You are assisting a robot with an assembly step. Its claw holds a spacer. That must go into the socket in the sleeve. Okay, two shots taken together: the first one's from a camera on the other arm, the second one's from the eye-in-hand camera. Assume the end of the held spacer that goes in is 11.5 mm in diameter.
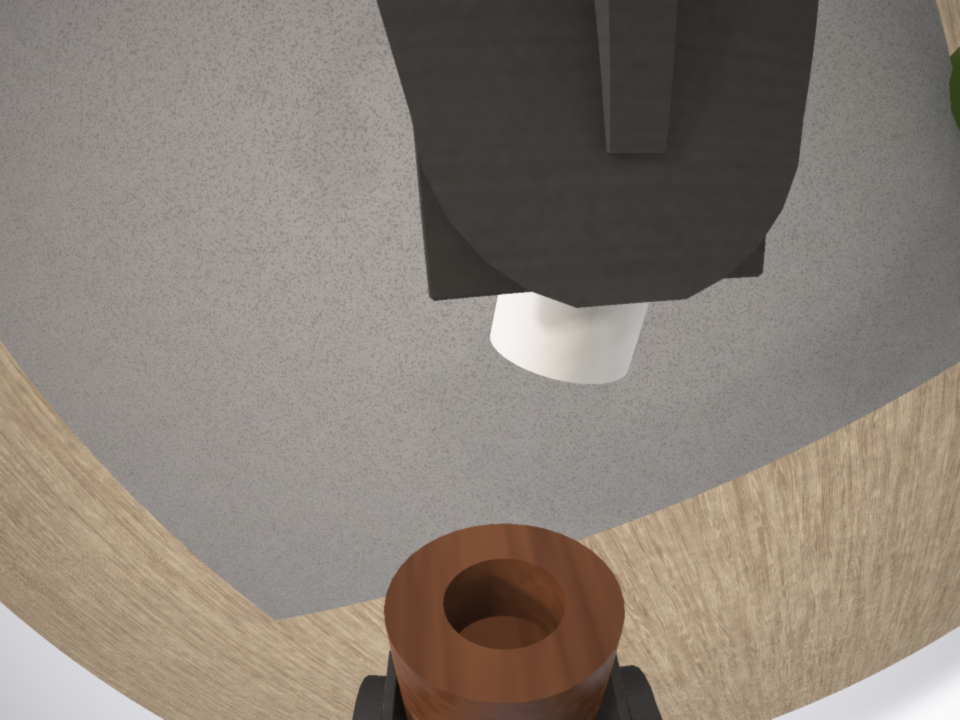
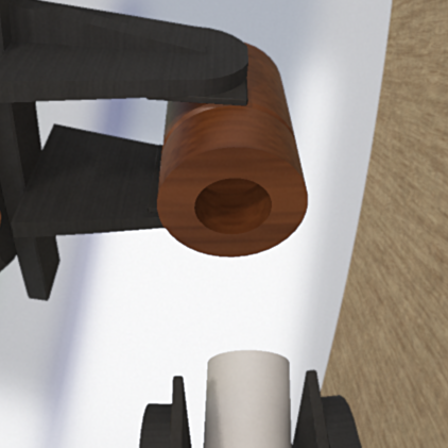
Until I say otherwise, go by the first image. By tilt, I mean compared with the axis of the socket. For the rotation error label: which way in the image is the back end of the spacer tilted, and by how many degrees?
Right, 11°

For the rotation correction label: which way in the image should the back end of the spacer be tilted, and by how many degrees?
Left, 11°

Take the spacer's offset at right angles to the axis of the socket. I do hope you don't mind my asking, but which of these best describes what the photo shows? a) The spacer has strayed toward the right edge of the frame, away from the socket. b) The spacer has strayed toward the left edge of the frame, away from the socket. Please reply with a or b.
a

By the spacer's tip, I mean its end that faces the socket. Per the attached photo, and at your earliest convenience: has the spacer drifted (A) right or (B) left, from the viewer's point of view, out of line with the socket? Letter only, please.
A

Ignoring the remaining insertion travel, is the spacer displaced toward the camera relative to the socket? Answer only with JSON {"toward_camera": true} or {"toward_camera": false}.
{"toward_camera": false}
